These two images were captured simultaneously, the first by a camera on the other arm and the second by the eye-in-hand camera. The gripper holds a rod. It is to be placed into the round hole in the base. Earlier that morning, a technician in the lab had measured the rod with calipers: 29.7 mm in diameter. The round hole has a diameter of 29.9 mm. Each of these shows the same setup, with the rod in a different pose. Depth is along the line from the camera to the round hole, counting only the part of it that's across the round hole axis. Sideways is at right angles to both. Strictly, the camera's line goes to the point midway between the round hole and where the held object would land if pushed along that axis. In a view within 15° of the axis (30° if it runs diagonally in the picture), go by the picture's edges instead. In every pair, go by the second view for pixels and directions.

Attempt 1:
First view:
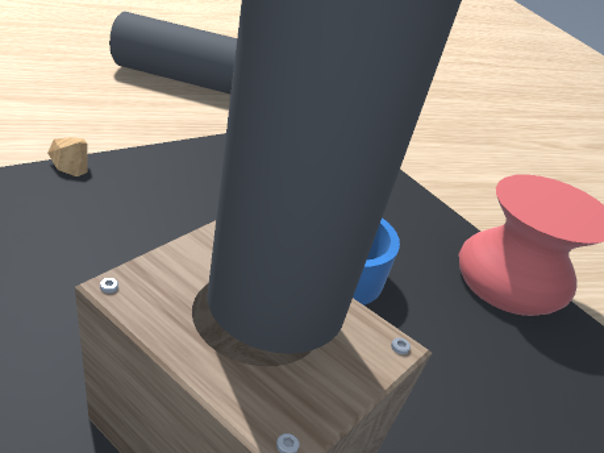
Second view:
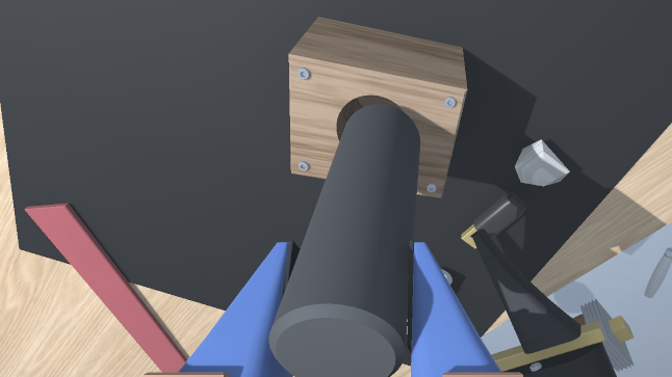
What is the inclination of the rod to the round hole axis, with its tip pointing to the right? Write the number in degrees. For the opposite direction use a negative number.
0.0
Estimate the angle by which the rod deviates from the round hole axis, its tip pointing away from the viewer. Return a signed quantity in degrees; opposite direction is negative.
0.0
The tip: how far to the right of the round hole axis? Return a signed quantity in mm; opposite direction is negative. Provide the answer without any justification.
4
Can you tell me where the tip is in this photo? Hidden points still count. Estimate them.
(382, 139)

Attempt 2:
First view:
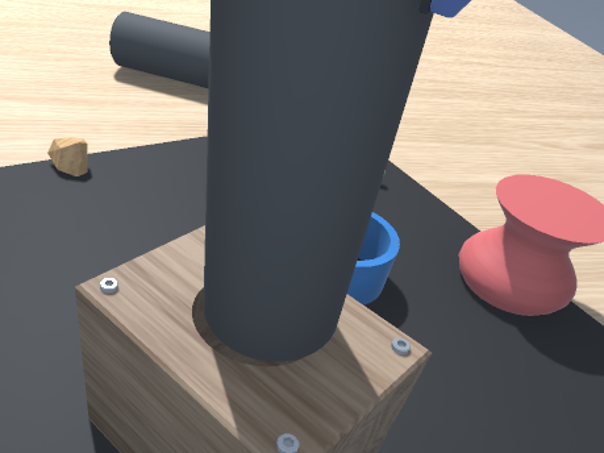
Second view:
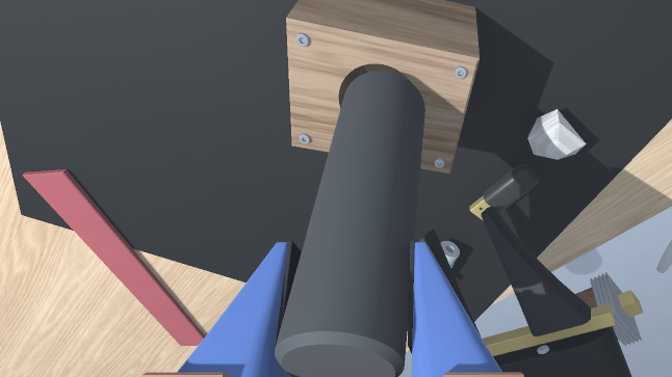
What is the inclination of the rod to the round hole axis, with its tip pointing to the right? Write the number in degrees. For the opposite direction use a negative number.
-1.5
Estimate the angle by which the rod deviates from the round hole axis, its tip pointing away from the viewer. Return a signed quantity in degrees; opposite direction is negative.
-5.7
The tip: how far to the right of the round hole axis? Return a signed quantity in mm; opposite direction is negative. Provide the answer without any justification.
2
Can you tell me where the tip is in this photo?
(385, 105)

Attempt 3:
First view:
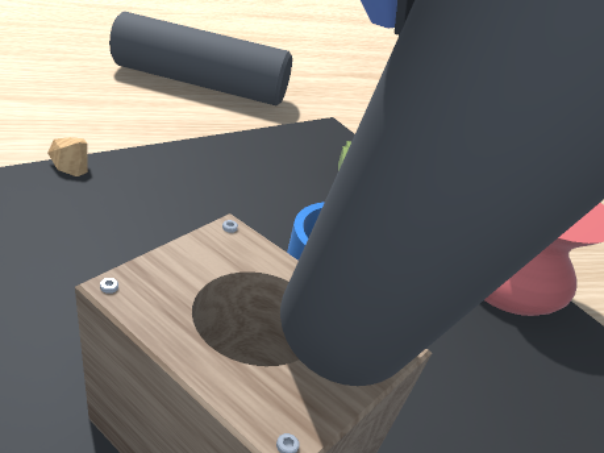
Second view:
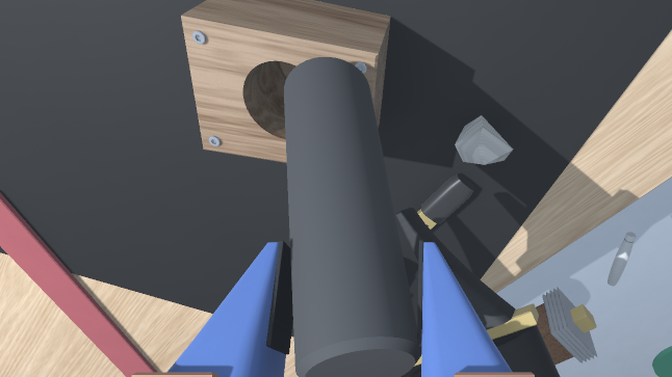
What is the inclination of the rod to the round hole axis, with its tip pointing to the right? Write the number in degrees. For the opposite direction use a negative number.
-19.7
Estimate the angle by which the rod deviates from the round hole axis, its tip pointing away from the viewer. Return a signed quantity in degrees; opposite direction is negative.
-6.1
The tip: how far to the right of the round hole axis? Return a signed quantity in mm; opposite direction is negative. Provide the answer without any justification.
11
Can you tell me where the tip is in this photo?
(327, 91)

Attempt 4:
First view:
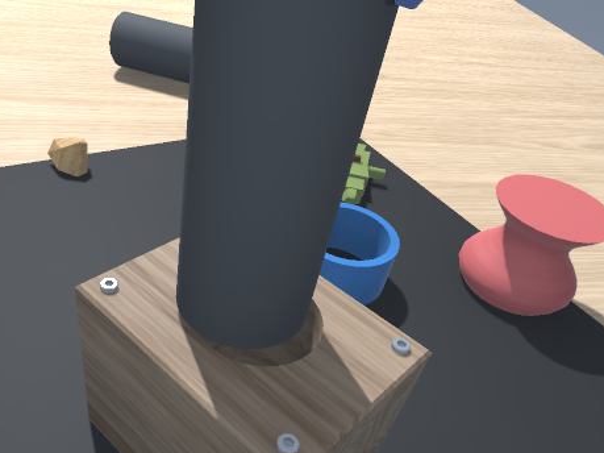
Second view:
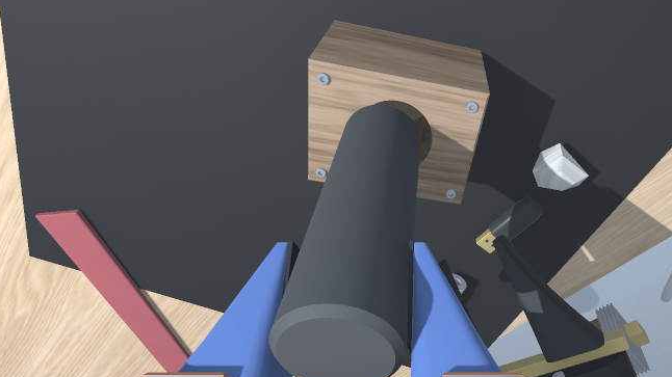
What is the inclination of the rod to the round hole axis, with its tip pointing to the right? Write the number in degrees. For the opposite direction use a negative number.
0.0
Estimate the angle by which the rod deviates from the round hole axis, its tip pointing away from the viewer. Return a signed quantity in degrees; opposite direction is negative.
0.0
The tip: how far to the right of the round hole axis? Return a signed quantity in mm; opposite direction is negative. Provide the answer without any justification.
-4
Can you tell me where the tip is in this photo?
(382, 139)

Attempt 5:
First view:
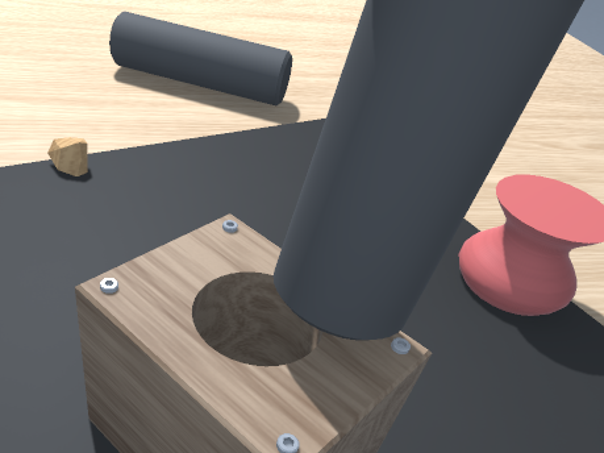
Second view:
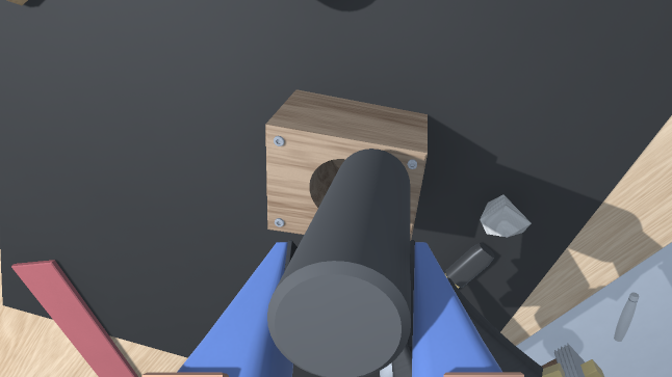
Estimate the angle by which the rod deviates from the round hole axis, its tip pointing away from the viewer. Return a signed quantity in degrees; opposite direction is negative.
9.0
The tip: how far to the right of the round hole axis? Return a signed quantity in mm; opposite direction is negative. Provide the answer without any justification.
11
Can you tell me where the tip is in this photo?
(373, 183)
